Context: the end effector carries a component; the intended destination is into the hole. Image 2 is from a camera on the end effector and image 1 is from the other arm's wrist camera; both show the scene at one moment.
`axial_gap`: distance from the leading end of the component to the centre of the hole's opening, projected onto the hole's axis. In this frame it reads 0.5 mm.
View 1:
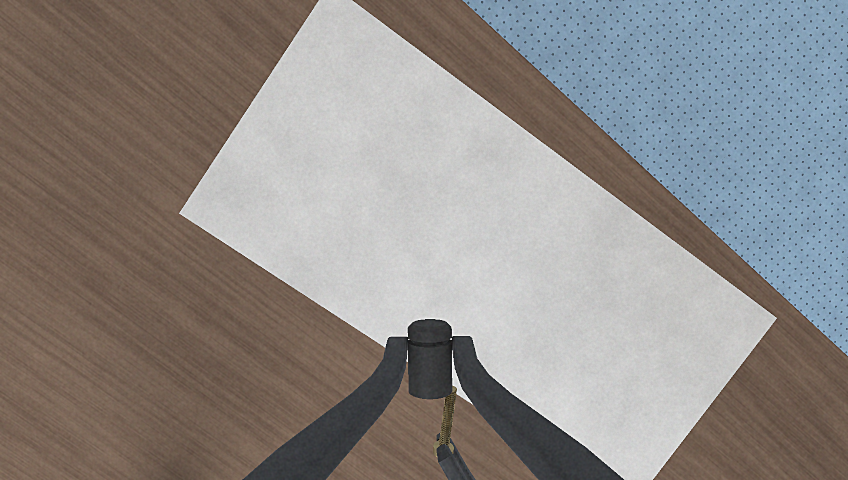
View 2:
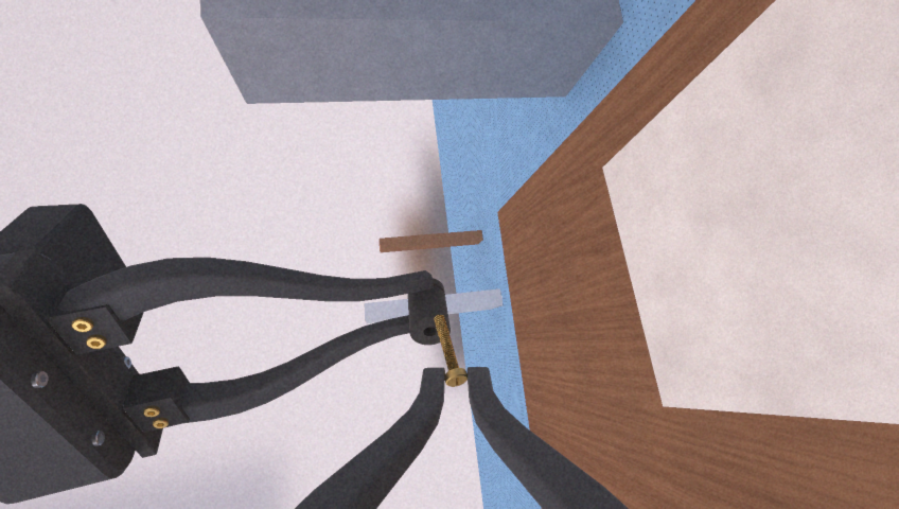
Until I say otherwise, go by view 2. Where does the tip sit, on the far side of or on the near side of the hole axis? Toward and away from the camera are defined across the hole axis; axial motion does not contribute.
near side
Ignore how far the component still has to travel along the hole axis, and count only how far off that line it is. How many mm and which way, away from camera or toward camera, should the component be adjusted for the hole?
7.6 mm away from the camera.
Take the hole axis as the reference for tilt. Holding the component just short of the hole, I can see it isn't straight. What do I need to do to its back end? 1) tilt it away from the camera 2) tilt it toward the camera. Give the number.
2
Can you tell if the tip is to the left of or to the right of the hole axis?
right
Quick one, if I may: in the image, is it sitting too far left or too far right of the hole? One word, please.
right
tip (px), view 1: (451, 387)
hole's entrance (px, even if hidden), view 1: (430, 390)
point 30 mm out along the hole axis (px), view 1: (431, 474)
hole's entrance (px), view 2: (430, 331)
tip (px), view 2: (439, 317)
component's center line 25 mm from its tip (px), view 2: (456, 378)
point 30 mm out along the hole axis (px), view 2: (437, 401)
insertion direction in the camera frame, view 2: [-0.12, -0.62, 0.78]
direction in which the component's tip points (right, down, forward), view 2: [-0.24, -0.70, 0.67]
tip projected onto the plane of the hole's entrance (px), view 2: (438, 316)
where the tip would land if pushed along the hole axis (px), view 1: (451, 386)
